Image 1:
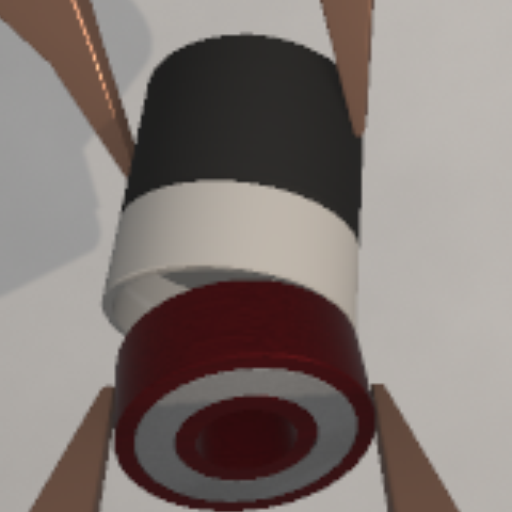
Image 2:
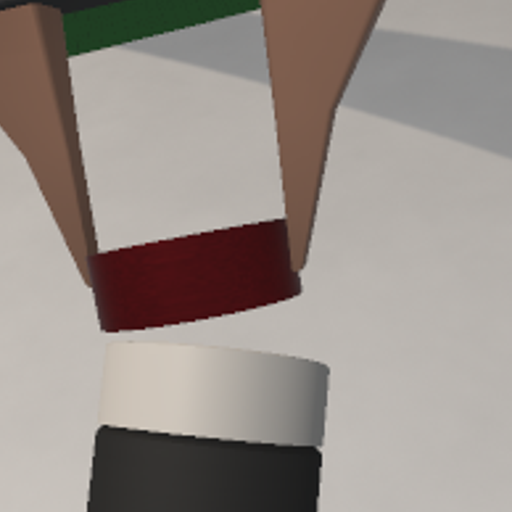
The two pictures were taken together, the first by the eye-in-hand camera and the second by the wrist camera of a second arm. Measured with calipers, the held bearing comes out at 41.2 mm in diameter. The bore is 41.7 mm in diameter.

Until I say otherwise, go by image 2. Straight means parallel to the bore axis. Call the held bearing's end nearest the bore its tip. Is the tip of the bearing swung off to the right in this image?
Yes.
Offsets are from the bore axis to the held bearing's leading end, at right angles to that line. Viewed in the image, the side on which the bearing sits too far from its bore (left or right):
Left
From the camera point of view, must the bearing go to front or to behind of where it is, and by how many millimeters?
To behind, 3 mm
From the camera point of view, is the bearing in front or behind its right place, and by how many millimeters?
In front, 3 mm
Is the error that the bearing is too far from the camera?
No
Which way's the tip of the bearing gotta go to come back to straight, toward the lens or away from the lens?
Toward
